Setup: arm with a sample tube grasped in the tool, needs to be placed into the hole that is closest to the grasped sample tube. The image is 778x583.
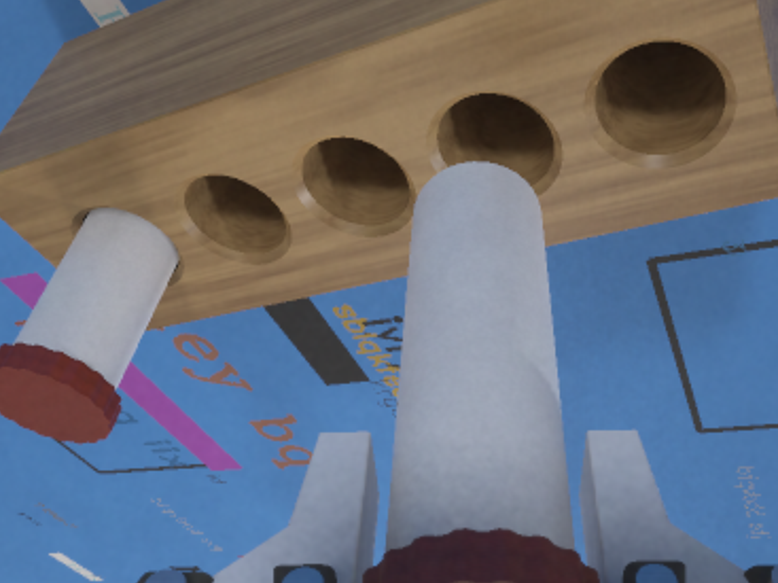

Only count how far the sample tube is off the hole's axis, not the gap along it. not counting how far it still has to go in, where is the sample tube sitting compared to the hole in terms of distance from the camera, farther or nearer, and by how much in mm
nearer, 6.5 mm
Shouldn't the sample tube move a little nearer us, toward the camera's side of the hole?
No
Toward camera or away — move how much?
6.5 mm away from the camera.
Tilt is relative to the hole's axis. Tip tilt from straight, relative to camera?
12° away from the camera.
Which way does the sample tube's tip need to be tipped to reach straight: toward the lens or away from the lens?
Toward the lens, by 12°.
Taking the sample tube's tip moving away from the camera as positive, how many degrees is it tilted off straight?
12°
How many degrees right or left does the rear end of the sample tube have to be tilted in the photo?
8° left.
